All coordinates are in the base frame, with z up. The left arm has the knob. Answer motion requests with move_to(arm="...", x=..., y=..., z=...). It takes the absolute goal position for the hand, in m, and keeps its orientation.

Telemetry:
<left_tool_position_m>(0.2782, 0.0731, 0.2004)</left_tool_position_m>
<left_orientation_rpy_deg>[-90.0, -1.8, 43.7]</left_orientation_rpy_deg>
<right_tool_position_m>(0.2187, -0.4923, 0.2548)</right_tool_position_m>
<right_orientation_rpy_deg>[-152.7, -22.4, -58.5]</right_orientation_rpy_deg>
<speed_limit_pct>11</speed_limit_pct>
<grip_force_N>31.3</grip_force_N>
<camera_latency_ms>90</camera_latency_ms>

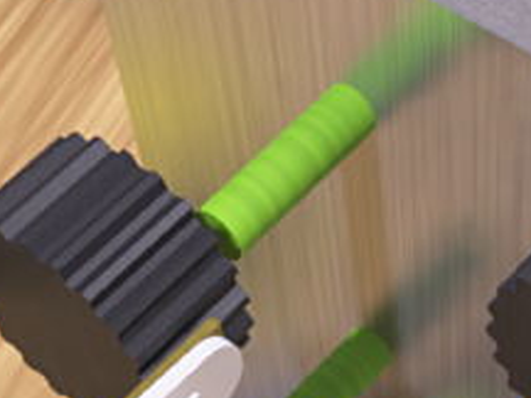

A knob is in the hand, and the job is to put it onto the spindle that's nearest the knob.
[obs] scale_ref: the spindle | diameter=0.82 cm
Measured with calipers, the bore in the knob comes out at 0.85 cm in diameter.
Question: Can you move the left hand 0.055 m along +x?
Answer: move_to(arm="left", x=0.3332, y=0.0731, z=0.2004)
